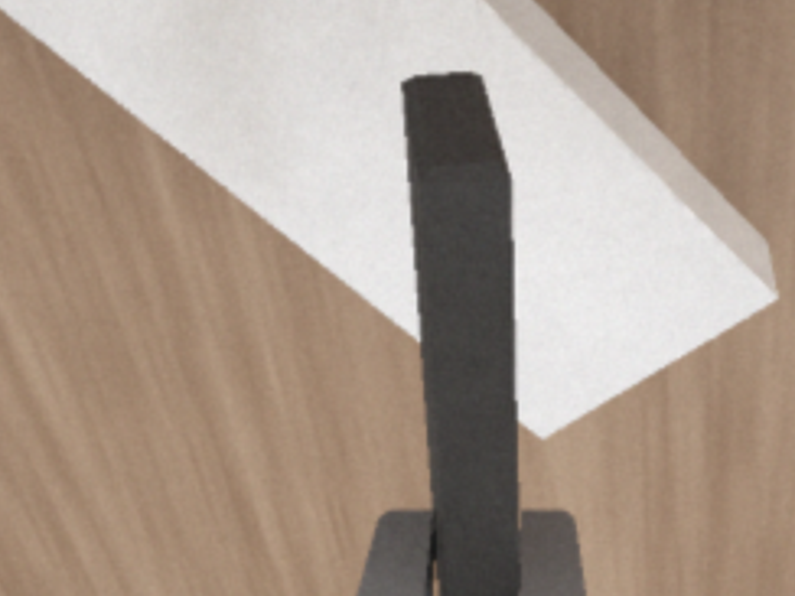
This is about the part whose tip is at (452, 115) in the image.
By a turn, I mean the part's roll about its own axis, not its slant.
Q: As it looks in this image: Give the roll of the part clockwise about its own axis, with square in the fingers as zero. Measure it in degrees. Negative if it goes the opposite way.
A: -9.7
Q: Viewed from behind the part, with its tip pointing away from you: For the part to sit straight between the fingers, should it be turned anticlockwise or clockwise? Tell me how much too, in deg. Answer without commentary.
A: anticlockwise, 9.7 degrees
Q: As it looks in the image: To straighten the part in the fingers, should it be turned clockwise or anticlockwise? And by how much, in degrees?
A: clockwise, 9.7 degrees
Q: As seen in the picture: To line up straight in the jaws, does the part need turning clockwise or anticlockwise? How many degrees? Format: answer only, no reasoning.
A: clockwise, 9.7 degrees
